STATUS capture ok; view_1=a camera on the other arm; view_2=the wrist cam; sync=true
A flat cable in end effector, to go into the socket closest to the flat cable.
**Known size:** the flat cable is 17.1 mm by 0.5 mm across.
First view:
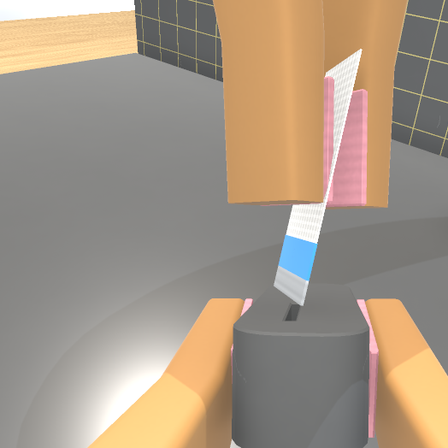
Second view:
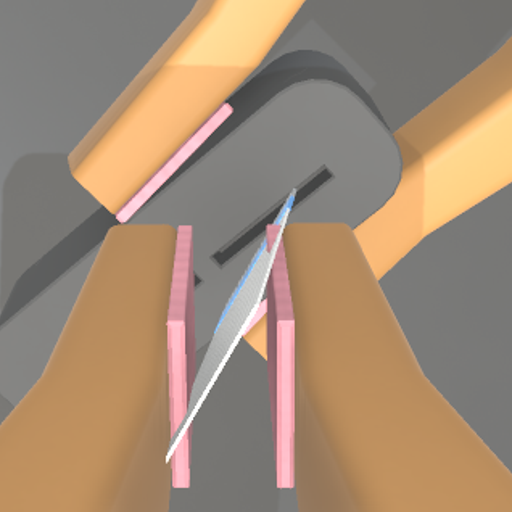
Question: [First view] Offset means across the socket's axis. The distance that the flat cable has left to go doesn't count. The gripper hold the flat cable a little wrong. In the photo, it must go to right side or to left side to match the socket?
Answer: Right side
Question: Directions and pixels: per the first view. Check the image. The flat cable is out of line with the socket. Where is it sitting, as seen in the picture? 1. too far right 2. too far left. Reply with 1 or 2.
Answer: 2
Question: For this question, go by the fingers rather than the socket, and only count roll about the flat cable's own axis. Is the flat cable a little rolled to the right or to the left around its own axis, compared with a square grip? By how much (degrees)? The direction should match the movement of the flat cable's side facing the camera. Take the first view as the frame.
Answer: left, 30 deg
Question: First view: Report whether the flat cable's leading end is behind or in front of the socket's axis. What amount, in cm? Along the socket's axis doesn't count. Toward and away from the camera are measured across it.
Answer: behind, 0.31 cm
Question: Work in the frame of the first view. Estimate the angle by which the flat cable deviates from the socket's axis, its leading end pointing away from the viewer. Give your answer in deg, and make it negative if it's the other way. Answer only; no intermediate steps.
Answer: 0
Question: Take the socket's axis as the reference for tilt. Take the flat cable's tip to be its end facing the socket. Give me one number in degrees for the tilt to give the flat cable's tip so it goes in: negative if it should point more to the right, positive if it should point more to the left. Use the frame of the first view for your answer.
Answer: -12°
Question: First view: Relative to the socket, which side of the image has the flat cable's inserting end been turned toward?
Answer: Left
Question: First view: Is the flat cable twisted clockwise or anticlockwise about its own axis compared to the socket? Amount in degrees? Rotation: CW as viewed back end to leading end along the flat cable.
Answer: anticlockwise, 20 deg
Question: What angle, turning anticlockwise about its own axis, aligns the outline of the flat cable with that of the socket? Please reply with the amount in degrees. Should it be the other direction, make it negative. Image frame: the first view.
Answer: -20
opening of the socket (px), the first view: (293, 310)
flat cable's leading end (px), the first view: (286, 294)
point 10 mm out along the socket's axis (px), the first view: (294, 250)
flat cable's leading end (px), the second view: (261, 247)
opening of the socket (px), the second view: (271, 217)
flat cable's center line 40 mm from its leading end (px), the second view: (207, 387)
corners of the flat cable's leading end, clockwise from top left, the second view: (292, 189), (295, 191), (230, 303), (227, 301)
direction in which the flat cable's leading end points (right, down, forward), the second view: [0.18, -0.10, 0.98]
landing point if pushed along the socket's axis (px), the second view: (260, 239)
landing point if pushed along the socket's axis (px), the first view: (286, 307)
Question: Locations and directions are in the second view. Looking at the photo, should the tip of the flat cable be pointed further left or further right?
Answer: It should be pointed further left.
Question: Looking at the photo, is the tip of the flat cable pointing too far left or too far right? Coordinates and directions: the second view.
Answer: It's pointing too far right.
